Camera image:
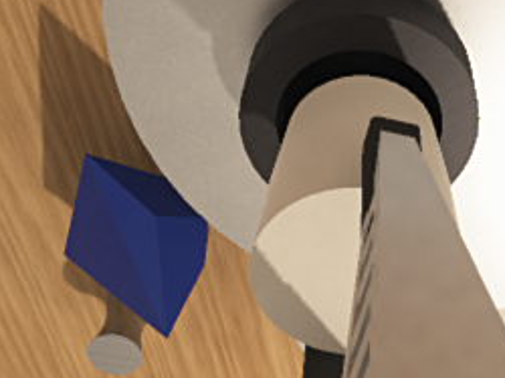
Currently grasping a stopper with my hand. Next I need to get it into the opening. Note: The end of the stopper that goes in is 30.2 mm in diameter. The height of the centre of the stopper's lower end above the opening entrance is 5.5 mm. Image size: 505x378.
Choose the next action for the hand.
It's lined up and straight, so push it straight in.
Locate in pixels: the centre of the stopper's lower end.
[360, 141]
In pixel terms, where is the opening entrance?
[359, 125]
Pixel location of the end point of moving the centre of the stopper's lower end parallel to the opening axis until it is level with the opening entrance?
[361, 125]
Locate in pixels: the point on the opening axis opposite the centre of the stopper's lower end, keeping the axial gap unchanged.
[358, 140]
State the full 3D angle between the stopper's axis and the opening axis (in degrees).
0°
